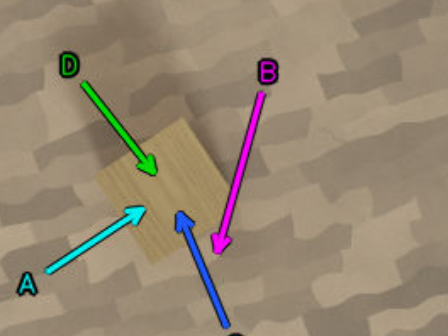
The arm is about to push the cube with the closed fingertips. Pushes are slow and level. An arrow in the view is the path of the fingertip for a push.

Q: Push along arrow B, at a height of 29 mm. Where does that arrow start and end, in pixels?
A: From (261, 94) to (217, 250)

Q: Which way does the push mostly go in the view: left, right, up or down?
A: down

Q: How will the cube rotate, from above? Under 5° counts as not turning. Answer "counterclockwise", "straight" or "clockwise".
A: clockwise
